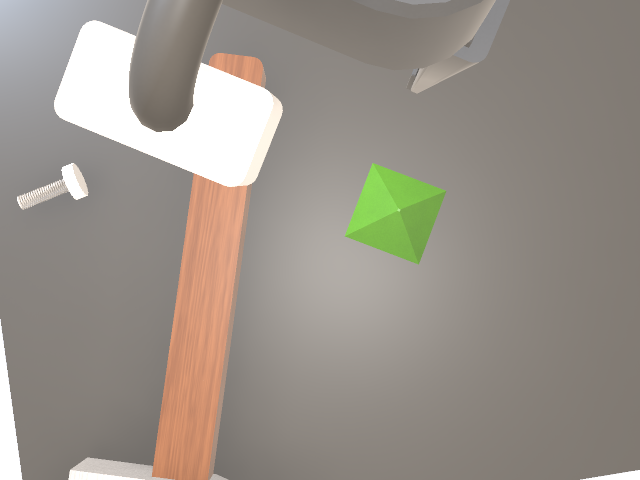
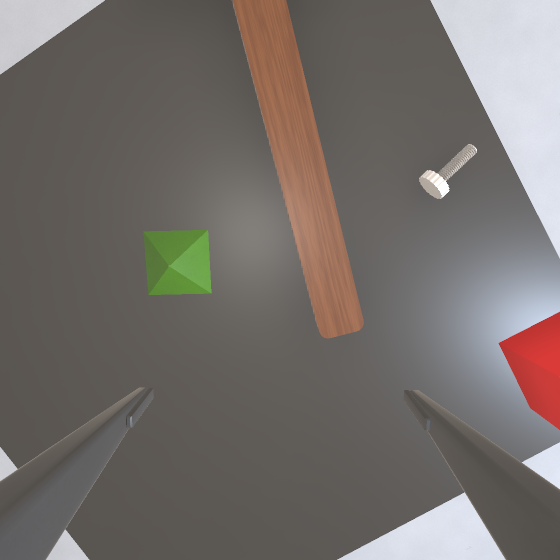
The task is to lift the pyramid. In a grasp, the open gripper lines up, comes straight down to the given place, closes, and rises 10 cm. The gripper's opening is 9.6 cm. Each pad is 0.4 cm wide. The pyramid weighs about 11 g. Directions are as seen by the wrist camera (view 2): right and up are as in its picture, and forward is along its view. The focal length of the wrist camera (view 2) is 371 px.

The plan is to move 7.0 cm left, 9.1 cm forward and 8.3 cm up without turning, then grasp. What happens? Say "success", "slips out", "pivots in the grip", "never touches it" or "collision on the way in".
never touches it

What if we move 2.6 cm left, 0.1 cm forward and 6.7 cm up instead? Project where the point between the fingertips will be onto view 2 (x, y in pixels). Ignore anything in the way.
(212, 219)

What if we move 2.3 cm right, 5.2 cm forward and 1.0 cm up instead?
(322, 344)

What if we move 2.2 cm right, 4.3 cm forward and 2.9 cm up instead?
(323, 309)
